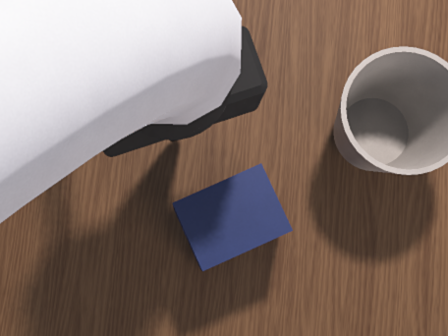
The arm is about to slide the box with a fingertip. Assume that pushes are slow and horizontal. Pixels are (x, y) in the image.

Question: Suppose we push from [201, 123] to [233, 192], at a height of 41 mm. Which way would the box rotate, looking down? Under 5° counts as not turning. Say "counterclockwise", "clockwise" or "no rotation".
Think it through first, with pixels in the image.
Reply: In the image, it goes mostly down.
The center of mass is at [229, 219].
The push's line passes right of the center of mass.
Pushing down, right of the center of mass, turns it clockwise.
Answer: clockwise
